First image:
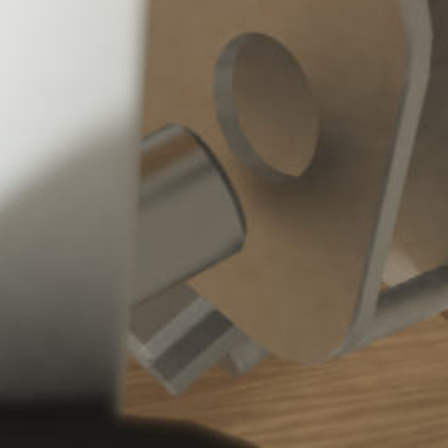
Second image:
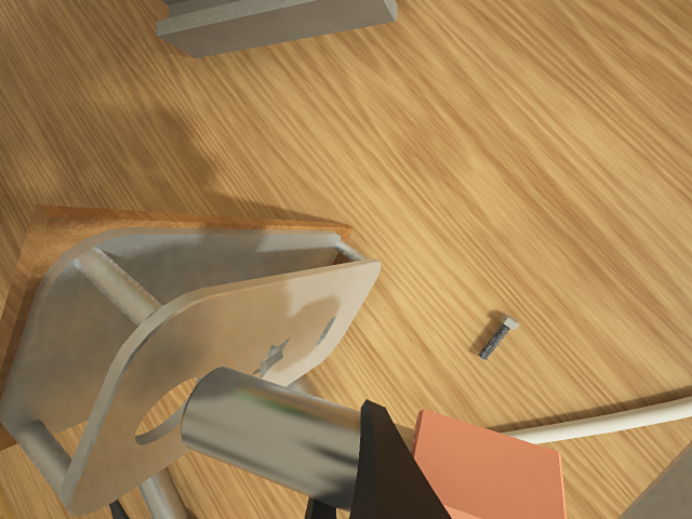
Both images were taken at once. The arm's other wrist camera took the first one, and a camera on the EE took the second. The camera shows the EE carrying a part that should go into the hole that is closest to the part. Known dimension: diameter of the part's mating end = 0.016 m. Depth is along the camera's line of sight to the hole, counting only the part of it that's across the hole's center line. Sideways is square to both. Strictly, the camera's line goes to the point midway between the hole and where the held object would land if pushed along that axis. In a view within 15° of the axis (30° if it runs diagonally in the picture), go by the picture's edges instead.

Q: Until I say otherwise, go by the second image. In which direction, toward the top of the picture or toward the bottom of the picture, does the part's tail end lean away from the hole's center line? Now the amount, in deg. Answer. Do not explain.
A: up, 19°
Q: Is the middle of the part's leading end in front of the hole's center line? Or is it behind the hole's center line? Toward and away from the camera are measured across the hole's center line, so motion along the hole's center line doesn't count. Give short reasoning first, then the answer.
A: The second image: tip at (204,404), hole at (172,410)
The first image: tip at (211,183), hole at (262,108)
Let g be the gap along the axis, d the offset away from the second image's camera, and s the offset downward in the second image
s ≈ -4.7 mm
In the second image it looks 3.6 mm out along the axis: 0.92 g + 0.39 d + 0.01 s = 3.6
In the first image it looks 6.0 mm across the axis (down is positive): -0.99 d - 0.11 s = 6.0
Solving: g = 6.3 mm, d = -5.5 mm
Final answer: in front
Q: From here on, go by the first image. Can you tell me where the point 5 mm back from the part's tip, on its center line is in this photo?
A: (171,205)
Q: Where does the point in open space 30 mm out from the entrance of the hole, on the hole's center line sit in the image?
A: (22,187)
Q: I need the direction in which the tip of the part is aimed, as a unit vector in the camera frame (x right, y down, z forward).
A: [0.88, -0.47, 0.05]
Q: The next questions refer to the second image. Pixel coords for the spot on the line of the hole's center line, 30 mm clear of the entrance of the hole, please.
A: (275,514)
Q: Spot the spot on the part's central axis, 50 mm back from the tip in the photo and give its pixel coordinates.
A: (455,495)
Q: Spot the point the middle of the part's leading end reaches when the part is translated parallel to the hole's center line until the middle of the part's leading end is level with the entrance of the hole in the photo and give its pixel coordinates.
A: (183,384)
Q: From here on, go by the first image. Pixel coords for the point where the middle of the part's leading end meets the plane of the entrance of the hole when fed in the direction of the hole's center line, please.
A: (256,167)
